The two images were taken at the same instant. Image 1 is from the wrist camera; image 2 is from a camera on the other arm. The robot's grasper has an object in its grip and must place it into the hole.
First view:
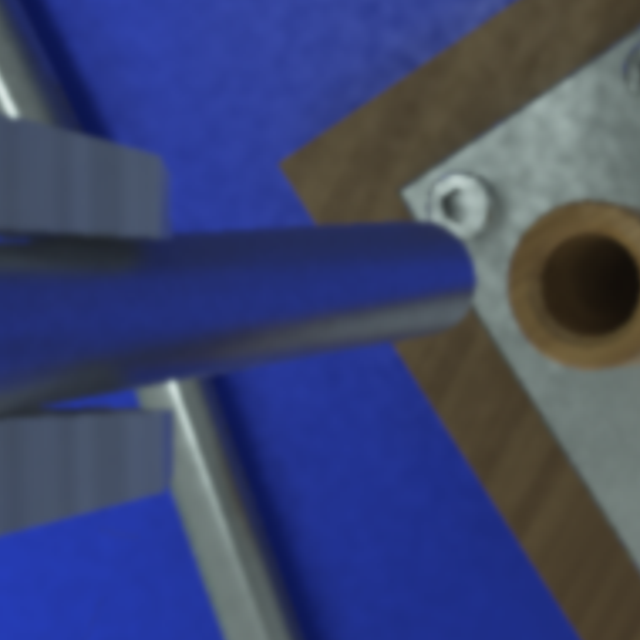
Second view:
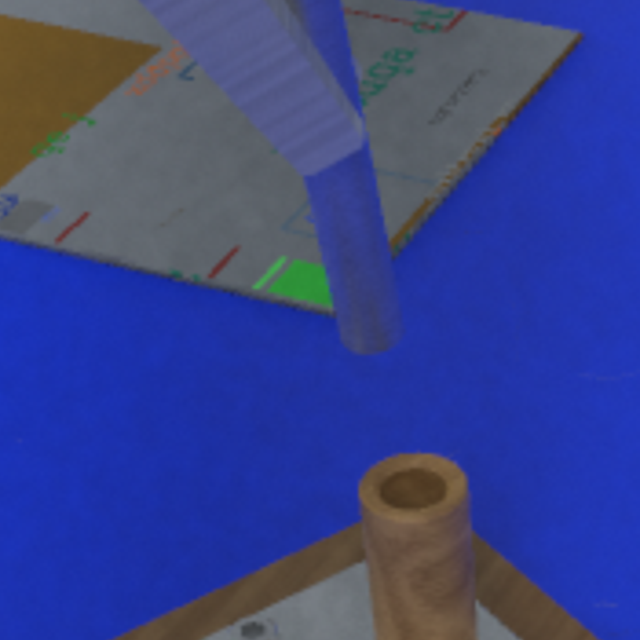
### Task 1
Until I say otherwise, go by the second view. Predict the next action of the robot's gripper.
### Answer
Tilt the object's rear end 5.1 deg right and 4.2 deg to the far side, pivoting on its tip. Move the object 3 mm right. Then guide it straight in.
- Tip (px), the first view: (422, 277)
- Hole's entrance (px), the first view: (587, 285)
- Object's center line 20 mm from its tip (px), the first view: (225, 300)
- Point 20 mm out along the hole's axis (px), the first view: (483, 282)
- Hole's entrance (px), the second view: (413, 484)
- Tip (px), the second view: (372, 333)
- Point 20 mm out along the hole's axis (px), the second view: (401, 349)
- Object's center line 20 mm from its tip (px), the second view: (342, 188)
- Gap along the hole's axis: 22 mm
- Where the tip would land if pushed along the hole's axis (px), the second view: (387, 484)
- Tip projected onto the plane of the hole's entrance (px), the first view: (548, 281)
